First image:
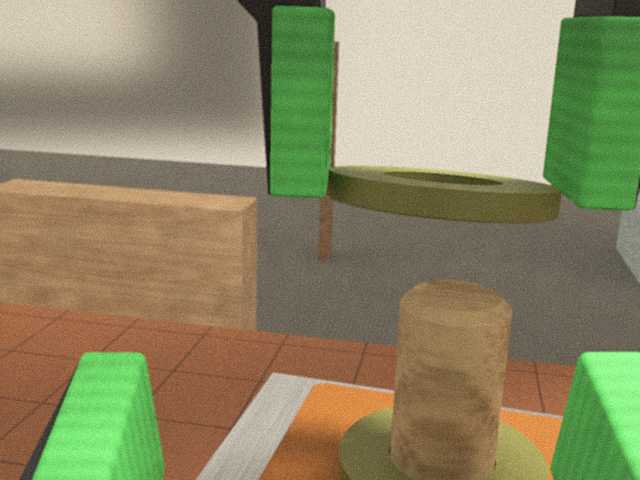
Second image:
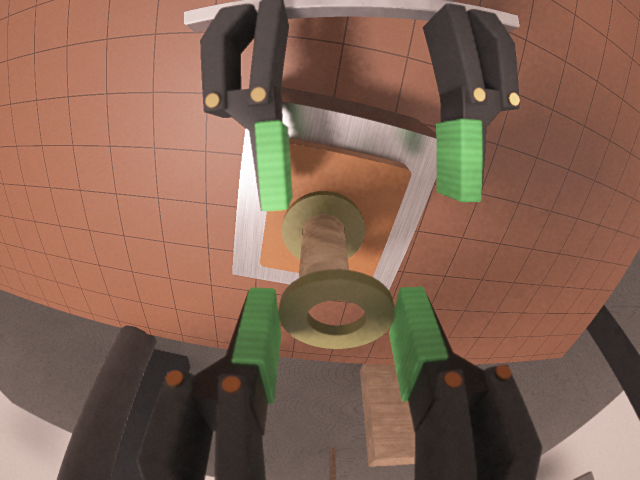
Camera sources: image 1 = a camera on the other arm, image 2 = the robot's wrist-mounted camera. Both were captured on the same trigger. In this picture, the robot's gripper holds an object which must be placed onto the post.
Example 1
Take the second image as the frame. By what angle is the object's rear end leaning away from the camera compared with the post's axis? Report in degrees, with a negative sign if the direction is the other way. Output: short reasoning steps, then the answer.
If it were straight, the object would be seen about 46° from end-on
It's seen about 52° from end-on
Its rear end leans 52 - 46 = 6° away from the camera, so its leading end points towards the camera
Answer: 6
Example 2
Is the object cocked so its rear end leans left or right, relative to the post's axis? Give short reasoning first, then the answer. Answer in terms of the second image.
Leading end at [336, 308]
10 mm back along its center line: [336, 332]
If it were straight, that would be at [337, 330]
The difference has a component of 1.4 px left
At about 3.03 px/mm, that's 1.4 / 3.03 = 0.5 mm
Its rear end leans asin(0.5 / 10) = 3° that way, so its leading end points right
Answer: Left
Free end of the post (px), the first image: [456, 294]
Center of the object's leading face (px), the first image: [439, 204]
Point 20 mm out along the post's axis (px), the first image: [465, 187]
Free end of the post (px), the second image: [324, 277]
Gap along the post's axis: 16.7 mm
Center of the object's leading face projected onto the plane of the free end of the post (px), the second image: [334, 278]
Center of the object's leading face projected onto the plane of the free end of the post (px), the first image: [432, 293]
